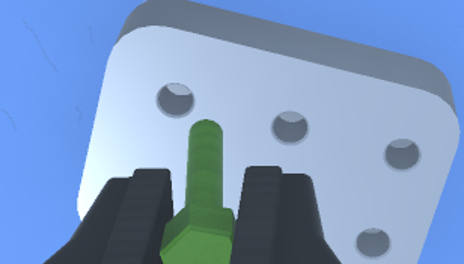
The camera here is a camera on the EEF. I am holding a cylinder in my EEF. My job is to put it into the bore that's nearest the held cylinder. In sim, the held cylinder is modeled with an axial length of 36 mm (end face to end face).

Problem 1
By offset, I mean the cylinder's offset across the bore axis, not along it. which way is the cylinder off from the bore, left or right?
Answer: right
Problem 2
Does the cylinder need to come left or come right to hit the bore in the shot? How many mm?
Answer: Left, 6.1 mm
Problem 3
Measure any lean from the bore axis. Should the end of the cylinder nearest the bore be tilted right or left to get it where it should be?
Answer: right
